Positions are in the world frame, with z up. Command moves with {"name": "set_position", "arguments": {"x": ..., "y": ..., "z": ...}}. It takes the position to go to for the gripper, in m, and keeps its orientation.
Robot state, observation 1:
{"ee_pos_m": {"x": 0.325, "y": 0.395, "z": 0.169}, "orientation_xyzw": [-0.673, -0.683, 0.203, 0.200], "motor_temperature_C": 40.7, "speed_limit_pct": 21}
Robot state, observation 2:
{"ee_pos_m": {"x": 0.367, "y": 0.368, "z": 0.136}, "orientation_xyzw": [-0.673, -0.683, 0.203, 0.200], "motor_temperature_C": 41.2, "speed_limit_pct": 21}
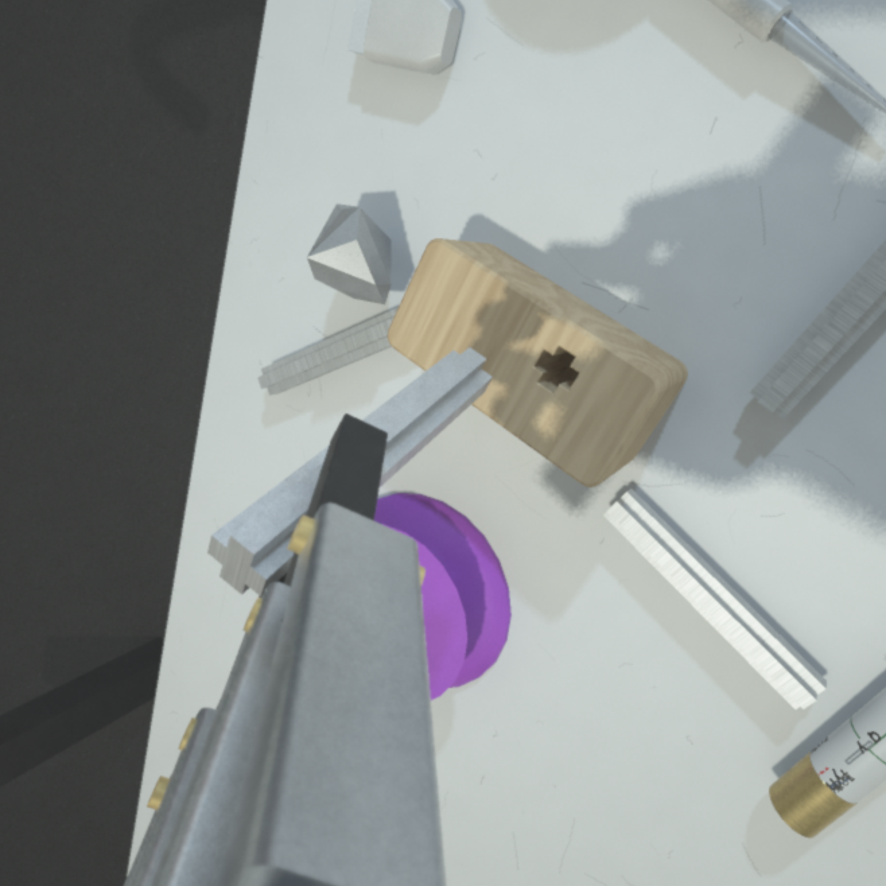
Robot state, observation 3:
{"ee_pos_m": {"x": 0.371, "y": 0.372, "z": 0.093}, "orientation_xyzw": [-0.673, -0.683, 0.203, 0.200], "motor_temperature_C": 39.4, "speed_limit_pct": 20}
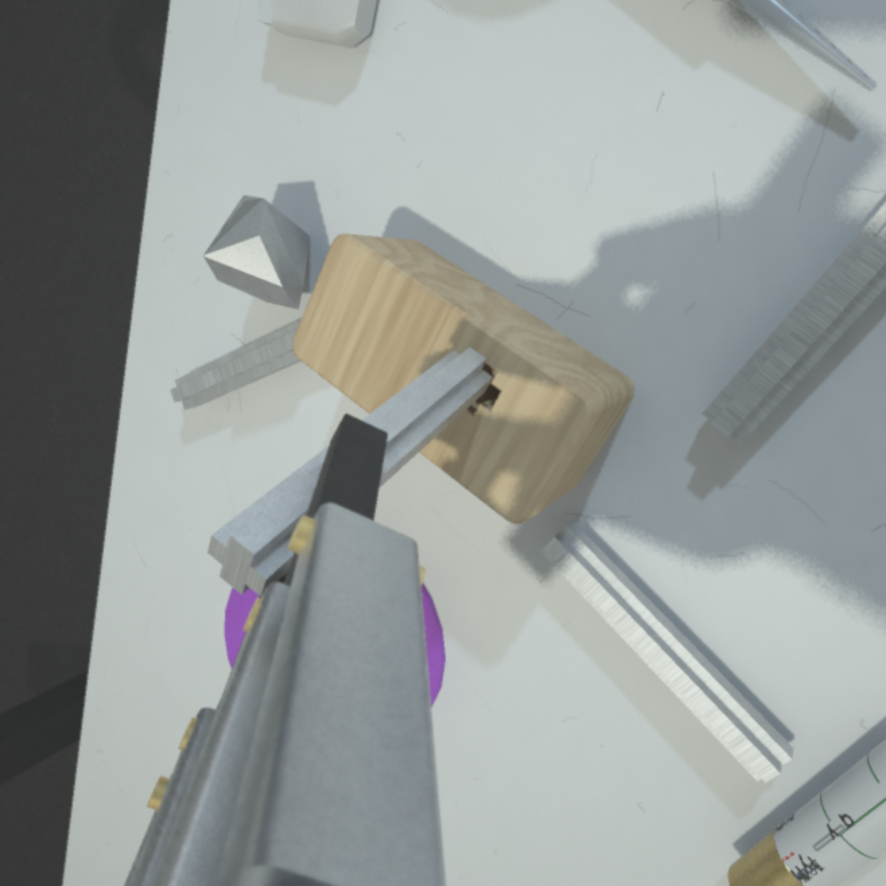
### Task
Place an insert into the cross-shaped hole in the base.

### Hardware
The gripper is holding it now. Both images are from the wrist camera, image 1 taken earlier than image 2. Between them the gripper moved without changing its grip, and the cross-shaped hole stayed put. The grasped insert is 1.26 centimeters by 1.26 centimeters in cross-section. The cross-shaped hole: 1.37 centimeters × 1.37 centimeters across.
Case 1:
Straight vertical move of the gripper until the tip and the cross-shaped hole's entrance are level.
{"name": "set_position", "arguments": {"x": 0.371, "y": 0.372, "z": 0.091}}
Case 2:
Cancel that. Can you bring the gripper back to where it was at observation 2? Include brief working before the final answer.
Now at {"x": 0.371, "y": 0.372, "z": 0.093}
Move by {"x": -0.004, "y": -0.004, "z": 0.043}
x: 0.371 - 0.004 = 0.367
y: 0.372 - 0.004 = 0.368
z: 0.093 + 0.043 = 0.136
=> {"name": "set_position", "arguments": {"x": 0.367, "y": 0.368, "z": 0.136}}
